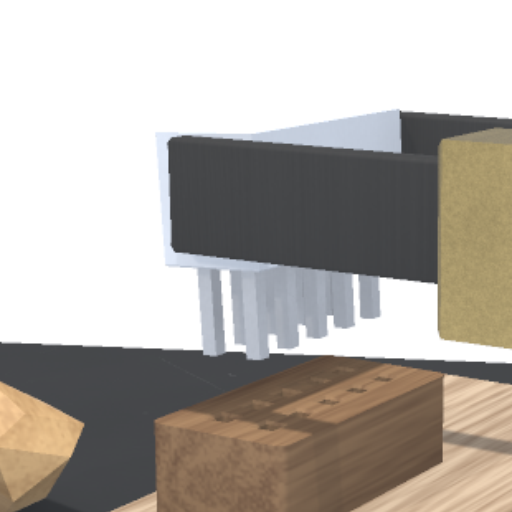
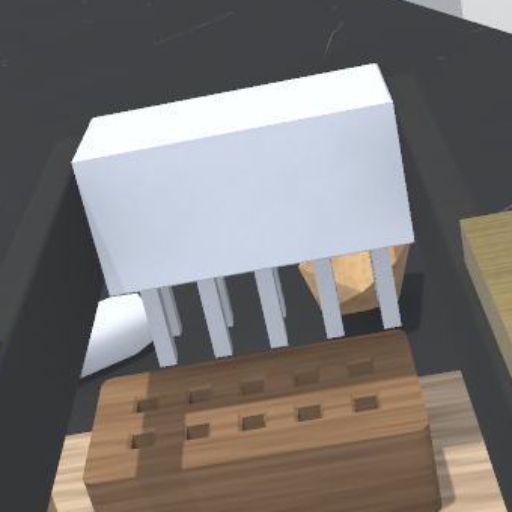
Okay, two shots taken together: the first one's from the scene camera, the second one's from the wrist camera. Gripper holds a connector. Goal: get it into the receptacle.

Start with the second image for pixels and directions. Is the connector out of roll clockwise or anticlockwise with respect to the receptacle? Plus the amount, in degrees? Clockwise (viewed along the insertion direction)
0°

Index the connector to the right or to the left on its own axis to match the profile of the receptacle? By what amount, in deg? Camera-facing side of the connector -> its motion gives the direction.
0°

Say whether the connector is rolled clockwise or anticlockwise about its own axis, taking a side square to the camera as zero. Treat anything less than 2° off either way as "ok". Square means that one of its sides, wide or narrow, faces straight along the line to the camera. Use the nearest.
Clockwise

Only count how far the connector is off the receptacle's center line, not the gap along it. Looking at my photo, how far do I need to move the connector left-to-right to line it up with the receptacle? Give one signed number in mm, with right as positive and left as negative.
-6.2 mm

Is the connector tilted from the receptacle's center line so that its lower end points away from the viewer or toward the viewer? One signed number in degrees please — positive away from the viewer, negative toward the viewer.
-3

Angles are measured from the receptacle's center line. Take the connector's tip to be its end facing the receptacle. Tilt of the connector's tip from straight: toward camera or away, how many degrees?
Toward, 3°

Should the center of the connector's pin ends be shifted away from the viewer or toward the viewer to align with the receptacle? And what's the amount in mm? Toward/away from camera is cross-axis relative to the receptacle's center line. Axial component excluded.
5.0 mm toward

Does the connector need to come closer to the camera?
Yes.
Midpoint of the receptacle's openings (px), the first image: [306, 396]
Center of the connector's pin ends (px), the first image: [295, 334]
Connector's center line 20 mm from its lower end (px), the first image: [288, 208]
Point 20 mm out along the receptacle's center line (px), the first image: [306, 269]
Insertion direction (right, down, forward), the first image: [-0.02, 0.96, 0.27]
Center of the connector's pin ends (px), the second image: [278, 327]
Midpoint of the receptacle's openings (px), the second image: [252, 402]
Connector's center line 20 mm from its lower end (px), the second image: [251, 203]
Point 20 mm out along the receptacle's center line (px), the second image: [223, 285]
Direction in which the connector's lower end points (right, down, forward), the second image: [0.20, 0.91, 0.37]
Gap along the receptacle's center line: 7.9 mm
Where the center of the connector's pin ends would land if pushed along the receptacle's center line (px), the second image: [288, 371]
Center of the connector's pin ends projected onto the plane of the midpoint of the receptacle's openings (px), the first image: [296, 383]
